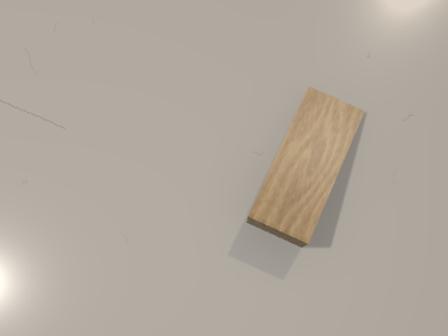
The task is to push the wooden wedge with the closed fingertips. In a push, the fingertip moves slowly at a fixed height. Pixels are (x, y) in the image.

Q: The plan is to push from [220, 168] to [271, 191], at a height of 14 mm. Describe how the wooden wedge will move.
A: It slides, and turns counterclockwise by about 20° (seen from above).
